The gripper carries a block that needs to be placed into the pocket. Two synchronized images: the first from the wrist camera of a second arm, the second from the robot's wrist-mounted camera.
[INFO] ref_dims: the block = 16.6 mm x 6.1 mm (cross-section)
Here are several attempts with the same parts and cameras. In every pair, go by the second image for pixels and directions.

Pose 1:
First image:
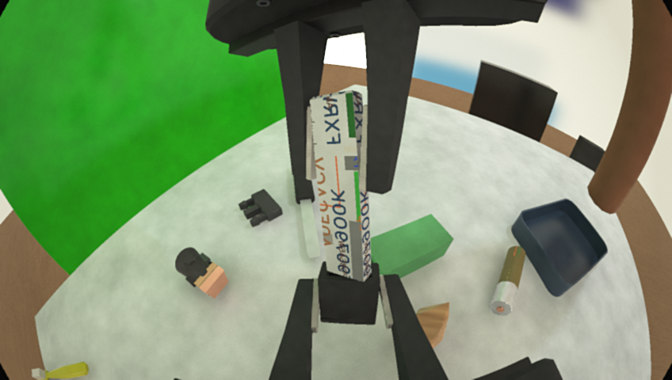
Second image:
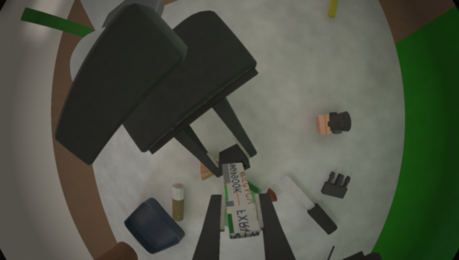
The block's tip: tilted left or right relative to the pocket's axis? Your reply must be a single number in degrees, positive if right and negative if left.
-4
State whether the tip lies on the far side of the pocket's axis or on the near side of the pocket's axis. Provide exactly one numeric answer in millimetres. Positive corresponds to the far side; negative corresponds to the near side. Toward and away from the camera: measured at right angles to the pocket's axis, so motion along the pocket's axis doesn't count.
-4.4
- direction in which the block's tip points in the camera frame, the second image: [-0.09, -0.39, 0.91]

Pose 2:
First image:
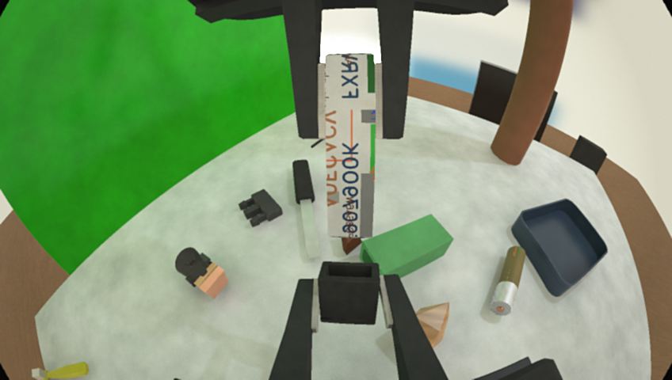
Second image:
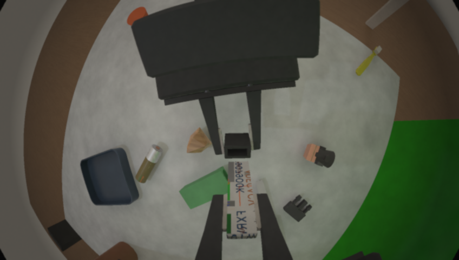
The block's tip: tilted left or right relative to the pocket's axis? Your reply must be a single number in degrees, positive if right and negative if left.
0
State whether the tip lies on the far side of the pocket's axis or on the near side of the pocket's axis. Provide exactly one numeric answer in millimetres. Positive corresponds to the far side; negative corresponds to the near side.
0.0
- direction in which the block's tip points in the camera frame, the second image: [0.01, -0.44, 0.90]
